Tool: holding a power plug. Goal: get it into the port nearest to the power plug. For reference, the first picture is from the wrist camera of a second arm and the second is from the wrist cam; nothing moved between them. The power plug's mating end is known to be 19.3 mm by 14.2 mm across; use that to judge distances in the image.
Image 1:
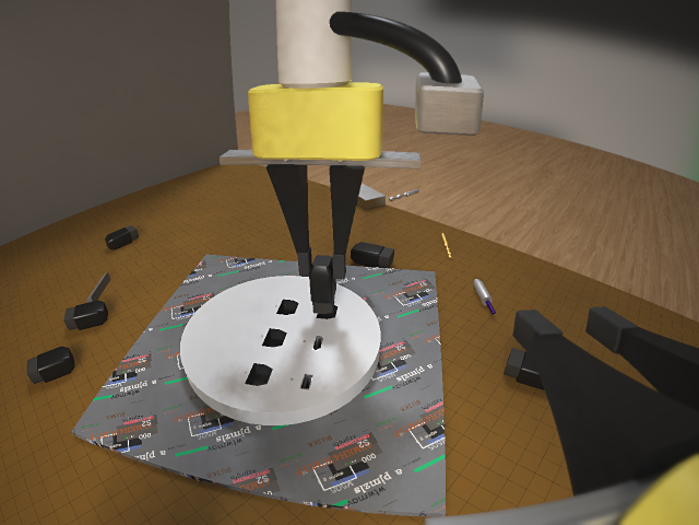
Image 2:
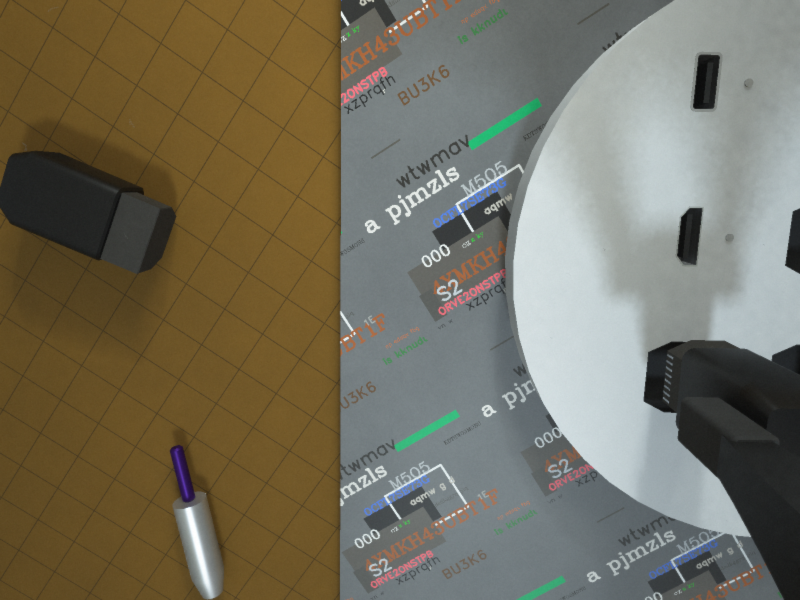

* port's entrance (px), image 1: [327, 311]
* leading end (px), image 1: [324, 306]
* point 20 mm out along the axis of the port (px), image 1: [326, 290]
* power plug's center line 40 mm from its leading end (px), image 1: [322, 263]
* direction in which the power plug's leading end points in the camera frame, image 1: [0.01, 0.87, 0.49]
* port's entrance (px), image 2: [673, 377]
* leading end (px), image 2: [692, 376]
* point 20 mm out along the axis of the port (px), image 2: [709, 404]
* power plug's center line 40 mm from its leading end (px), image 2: [788, 441]
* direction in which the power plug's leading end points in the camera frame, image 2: [0.02, -0.19, 0.98]
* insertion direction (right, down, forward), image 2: [0.03, -0.19, 0.98]
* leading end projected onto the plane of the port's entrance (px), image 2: [681, 368]
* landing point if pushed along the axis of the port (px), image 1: [324, 312]
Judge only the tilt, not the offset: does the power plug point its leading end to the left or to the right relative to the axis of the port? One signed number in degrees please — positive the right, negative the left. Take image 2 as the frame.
0
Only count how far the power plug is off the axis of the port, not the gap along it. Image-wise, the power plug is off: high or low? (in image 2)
High
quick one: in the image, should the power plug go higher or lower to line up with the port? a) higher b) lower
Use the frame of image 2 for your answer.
b
